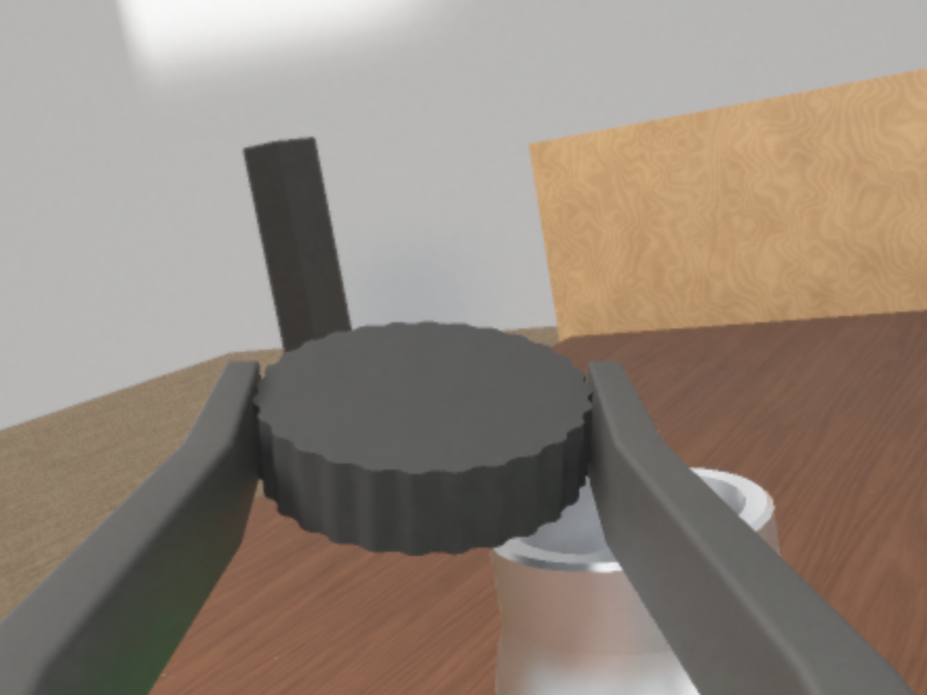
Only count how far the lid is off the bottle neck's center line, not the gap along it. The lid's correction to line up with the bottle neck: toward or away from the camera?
Away
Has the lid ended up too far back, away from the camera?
No
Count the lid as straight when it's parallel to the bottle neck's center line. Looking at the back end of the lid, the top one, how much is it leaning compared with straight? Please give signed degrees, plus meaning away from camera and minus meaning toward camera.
-15°
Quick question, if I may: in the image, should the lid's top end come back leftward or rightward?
It should come back 10° leftward.
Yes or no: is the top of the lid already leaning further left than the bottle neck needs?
no
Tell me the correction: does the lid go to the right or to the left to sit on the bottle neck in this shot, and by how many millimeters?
To the right, 33.7 millimeters
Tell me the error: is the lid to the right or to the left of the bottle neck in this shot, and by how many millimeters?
To the left, 33.7 millimeters
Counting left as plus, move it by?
-33.7 mm
